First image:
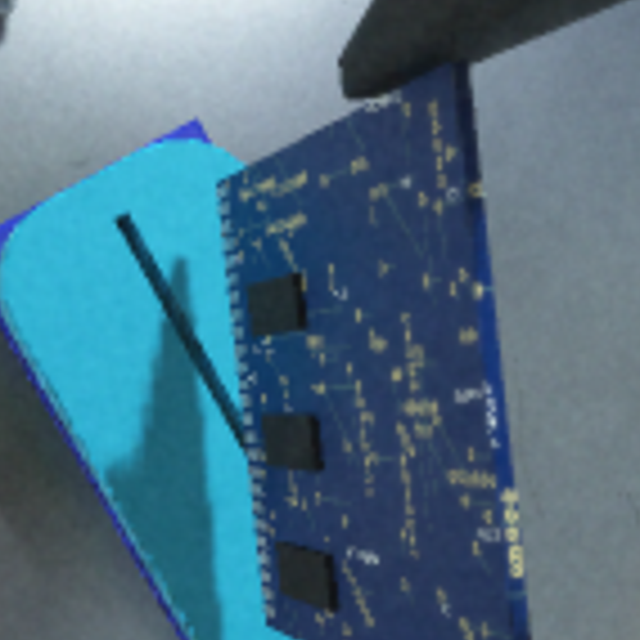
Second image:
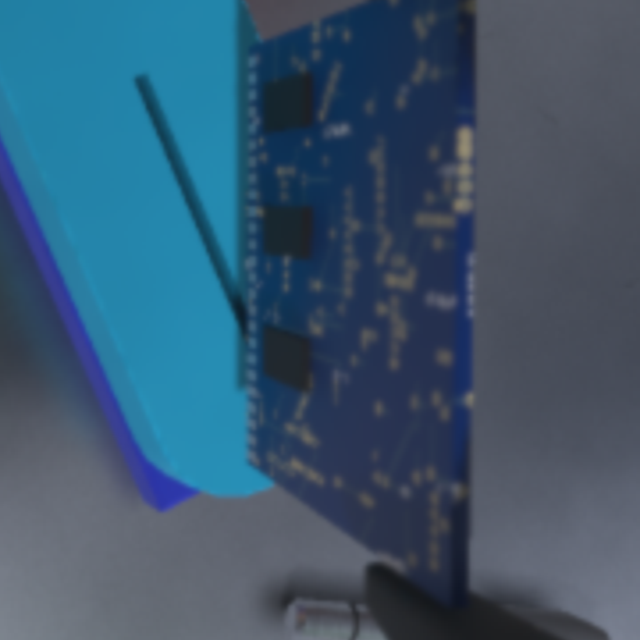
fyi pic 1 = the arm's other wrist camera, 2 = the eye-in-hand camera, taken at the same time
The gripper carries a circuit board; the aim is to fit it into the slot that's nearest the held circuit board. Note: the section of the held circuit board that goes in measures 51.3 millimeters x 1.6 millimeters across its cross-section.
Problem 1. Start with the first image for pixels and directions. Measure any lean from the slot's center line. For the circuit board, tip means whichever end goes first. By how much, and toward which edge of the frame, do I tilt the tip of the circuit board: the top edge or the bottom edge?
3° toward the top edge
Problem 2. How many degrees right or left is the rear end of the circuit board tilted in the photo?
5° right.
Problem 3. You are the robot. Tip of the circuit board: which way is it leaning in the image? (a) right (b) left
b
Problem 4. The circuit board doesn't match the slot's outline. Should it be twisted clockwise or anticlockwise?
anticlockwise
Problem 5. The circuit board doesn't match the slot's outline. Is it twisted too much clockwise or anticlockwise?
clockwise
